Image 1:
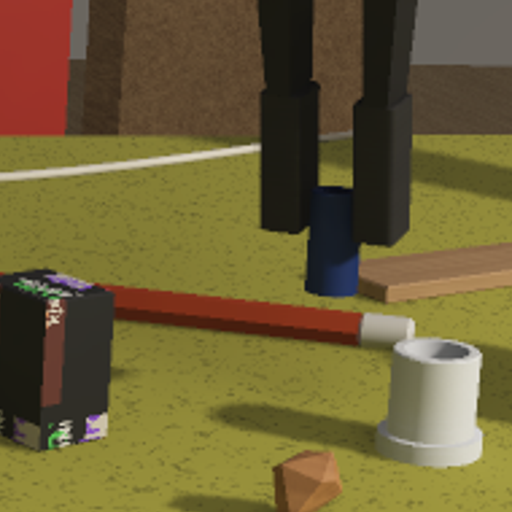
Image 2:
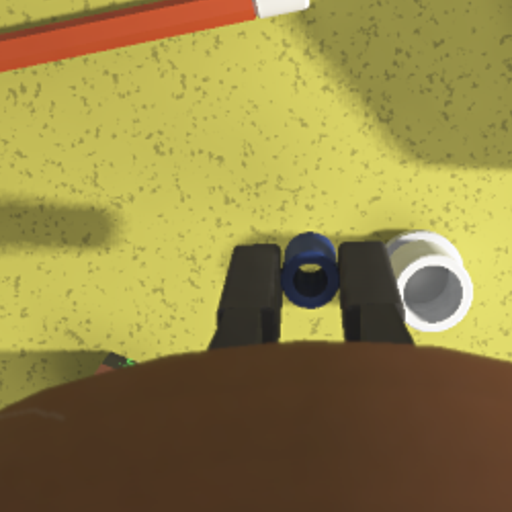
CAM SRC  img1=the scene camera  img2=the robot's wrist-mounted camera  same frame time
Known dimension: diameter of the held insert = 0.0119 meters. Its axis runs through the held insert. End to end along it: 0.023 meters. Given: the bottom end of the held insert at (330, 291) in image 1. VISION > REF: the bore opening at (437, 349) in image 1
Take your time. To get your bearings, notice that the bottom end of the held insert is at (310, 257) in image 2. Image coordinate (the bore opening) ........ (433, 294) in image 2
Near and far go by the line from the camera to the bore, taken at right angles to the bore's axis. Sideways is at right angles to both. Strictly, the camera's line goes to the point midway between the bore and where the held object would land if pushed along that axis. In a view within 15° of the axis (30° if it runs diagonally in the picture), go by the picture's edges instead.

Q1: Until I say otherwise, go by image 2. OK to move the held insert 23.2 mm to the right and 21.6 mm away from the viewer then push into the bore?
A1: Yes. It's already straight, so go ahead.
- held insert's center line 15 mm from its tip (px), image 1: (335, 226)
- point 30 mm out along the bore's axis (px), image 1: (449, 216)
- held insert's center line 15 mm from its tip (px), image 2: (310, 271)
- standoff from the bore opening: 6.2 mm
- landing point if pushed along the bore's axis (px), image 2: (309, 251)
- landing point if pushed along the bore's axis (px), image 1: (328, 317)

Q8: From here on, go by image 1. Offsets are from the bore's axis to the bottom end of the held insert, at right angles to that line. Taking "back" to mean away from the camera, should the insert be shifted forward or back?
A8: forward

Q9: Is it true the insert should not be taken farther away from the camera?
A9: Yes
